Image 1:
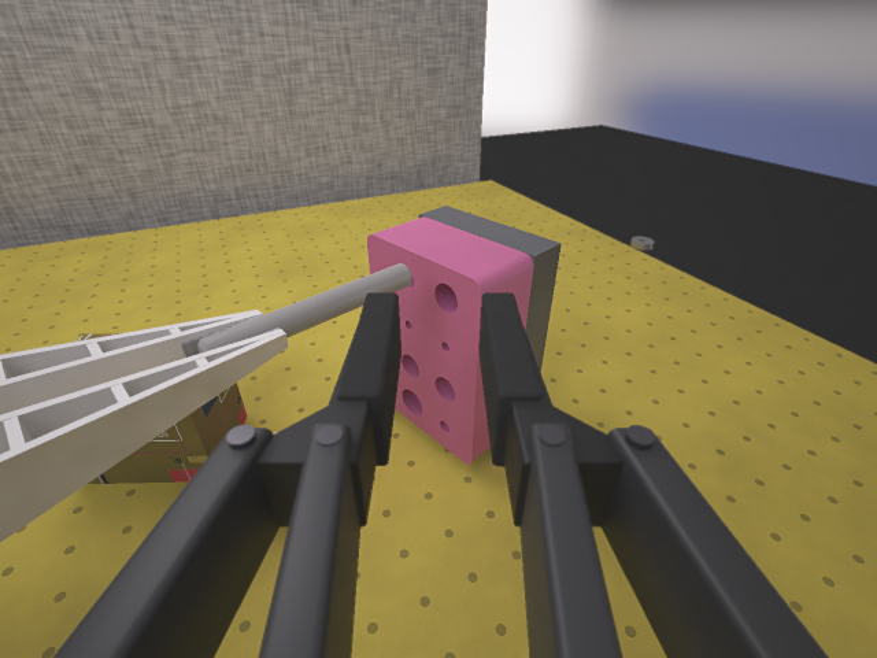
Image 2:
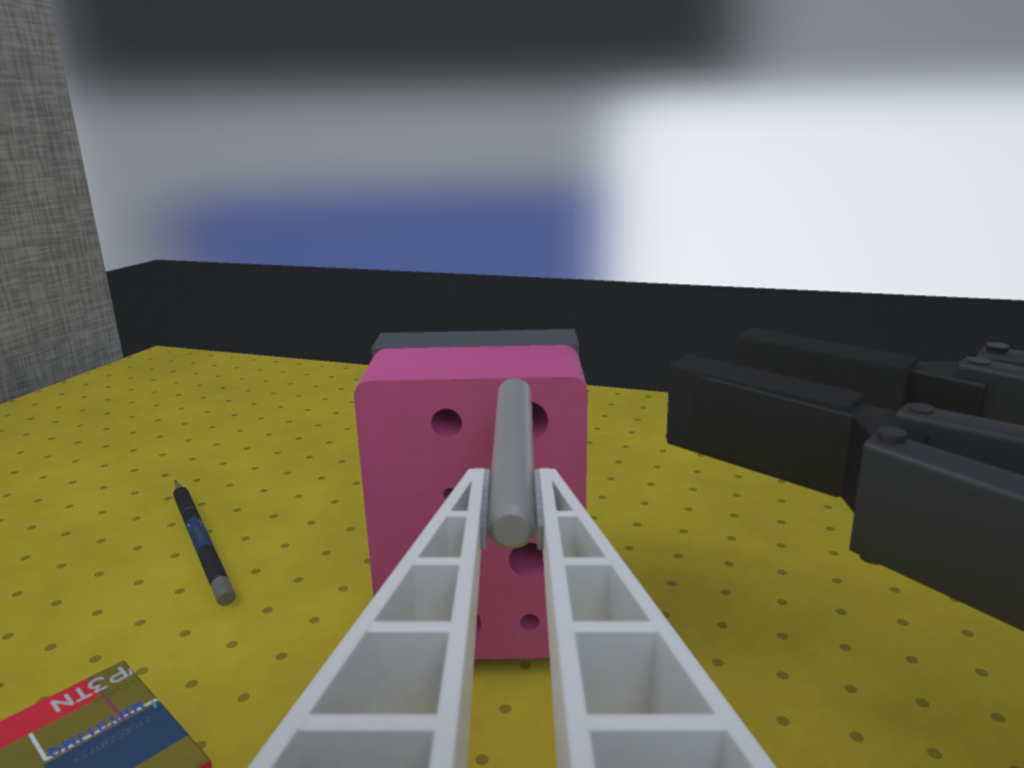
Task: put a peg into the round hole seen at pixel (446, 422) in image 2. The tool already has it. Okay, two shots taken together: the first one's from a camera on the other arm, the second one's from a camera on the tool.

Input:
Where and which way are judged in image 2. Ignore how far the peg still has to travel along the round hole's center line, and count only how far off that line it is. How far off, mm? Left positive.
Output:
-20.3 mm
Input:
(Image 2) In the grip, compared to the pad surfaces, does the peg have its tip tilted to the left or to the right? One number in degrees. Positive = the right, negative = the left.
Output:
1
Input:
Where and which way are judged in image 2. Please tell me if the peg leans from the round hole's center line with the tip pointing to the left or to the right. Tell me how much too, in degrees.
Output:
Right, 1°
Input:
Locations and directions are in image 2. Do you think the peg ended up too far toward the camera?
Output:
Yes
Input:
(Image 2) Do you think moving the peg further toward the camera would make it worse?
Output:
Yes
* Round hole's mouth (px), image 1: [406, 278]
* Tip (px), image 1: [406, 274]
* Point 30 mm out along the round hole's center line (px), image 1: [355, 300]
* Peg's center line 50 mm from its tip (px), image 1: [294, 319]
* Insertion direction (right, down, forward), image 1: [0.71, -0.39, 0.58]
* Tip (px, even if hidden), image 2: [514, 392]
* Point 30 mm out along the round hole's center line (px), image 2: [438, 461]
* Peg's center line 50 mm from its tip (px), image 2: [512, 464]
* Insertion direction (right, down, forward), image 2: [0.00, -0.34, 0.94]
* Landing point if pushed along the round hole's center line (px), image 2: [514, 371]
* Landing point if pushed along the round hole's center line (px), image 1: [440, 260]
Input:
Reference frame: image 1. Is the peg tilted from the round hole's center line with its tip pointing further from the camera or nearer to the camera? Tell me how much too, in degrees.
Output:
0°
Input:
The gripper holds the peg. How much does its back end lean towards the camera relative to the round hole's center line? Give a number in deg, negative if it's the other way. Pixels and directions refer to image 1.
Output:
0
